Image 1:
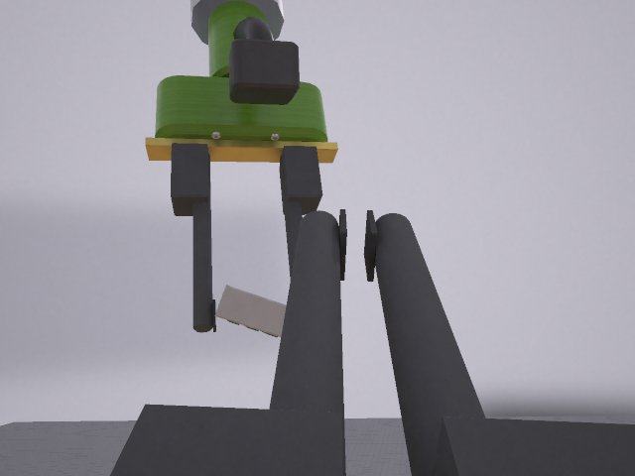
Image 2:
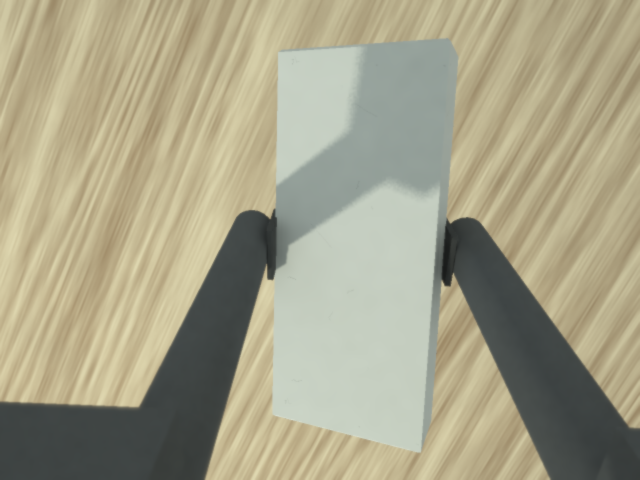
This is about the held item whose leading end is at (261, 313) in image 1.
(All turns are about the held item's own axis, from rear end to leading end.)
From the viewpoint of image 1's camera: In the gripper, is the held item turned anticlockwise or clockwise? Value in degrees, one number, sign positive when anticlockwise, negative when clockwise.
-21
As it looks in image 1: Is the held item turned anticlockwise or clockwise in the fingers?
Clockwise
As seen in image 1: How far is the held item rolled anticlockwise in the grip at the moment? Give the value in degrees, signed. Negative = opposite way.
-21
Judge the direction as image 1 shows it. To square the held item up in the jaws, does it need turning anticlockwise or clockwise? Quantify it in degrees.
21° anticlockwise
